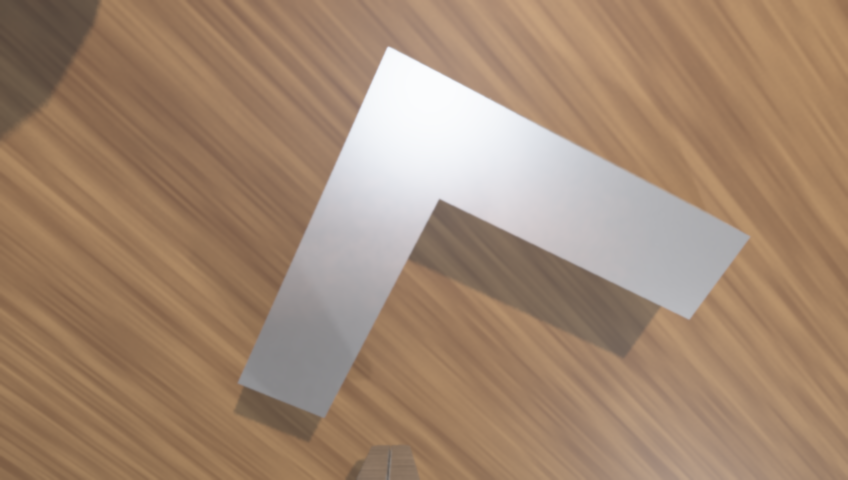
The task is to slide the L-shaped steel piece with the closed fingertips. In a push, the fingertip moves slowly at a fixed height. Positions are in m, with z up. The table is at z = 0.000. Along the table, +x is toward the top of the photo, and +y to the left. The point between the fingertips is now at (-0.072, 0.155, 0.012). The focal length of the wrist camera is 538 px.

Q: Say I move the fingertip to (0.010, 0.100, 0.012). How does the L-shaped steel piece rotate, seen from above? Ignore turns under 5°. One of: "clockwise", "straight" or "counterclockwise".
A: counterclockwise
